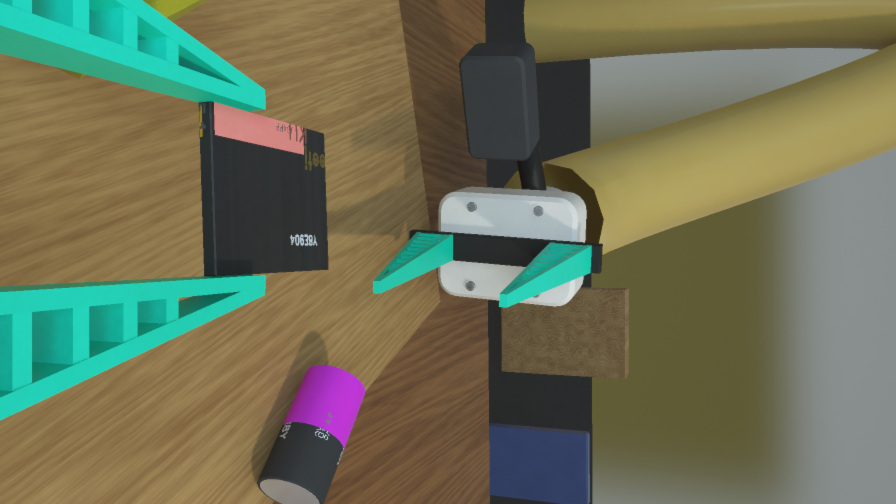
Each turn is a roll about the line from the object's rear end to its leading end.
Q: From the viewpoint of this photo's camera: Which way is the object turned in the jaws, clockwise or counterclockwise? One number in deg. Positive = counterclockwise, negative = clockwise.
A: +2
